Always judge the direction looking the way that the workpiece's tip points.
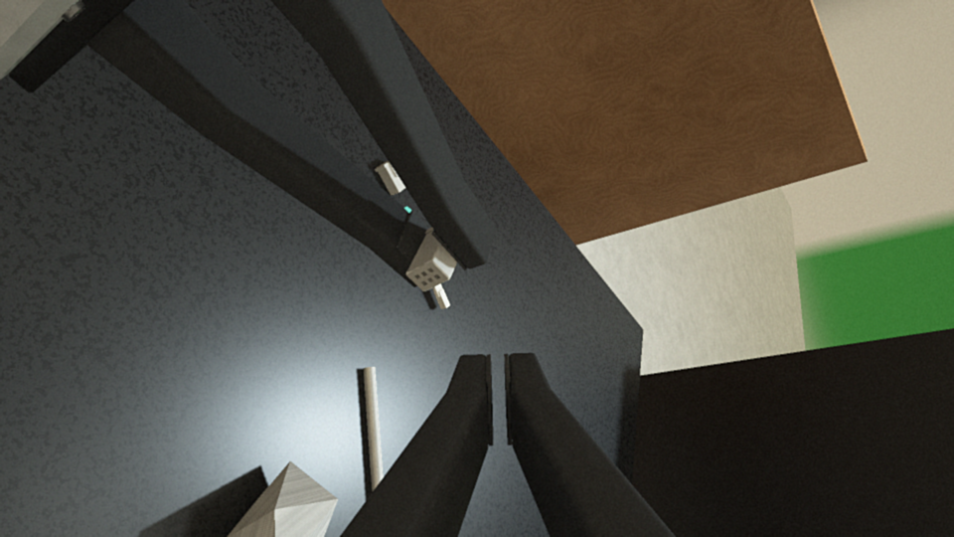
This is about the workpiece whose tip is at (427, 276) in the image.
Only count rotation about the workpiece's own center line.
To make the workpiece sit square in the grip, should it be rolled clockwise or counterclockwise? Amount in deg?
8 degrees counterclockwise
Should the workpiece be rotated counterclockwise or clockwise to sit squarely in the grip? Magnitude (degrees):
8 degrees counterclockwise
